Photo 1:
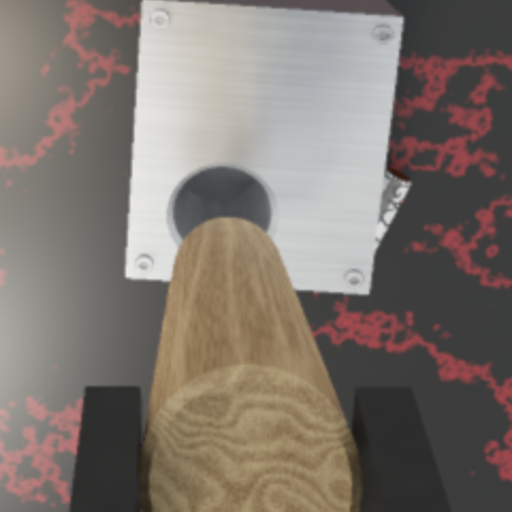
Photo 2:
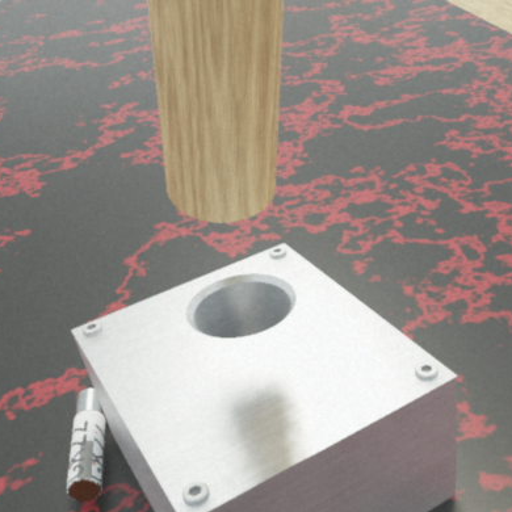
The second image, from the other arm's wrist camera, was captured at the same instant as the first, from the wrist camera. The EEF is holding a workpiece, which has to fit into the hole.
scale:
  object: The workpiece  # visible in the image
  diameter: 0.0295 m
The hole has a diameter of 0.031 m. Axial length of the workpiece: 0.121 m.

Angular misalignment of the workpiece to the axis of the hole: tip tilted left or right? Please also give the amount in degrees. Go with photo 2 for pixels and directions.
left, 8°

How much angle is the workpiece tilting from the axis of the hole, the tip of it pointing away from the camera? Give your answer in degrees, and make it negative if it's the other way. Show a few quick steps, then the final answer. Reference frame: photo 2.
If it were straight, the workpiece would be seen about 65° from end-on
It's seen about 51° from end-on
Its back end leans 65 - 51 = 14° towards the camera, so its tip points away from the camera
Answer: 14

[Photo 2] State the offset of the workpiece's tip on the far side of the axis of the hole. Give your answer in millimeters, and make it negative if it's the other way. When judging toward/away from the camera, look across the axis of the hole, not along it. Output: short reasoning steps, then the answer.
Photo 2: tip at (221, 191), hole at (241, 303)
Photo 1: tip at (228, 272), hole at (222, 216)
Let g be the gap along the axis, d the offset away from photo 2's camera, and s the offset to the right in photo 2
s ≈ 1.2 mm
In photo 2 it looks 31.5 mm out along the axis: 0.83 g + 0.56 d = 31.5
In photo 1 it looks 14.7 mm out along the axis: 0.44 g + 0.78 d - 0.44 s = 14.7
Solving: g = 40.0 mm, d = -3.0 mm
Answer: -3.0
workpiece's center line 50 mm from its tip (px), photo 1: (233, 326)
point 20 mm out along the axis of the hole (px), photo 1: (225, 246)
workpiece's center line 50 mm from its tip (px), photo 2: (216, 12)
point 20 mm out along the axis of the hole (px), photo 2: (229, 248)
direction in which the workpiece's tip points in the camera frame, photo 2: [-0.07, 0.66, 0.75]
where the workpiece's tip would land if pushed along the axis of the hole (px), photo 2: (246, 307)
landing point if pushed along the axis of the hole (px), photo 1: (222, 207)
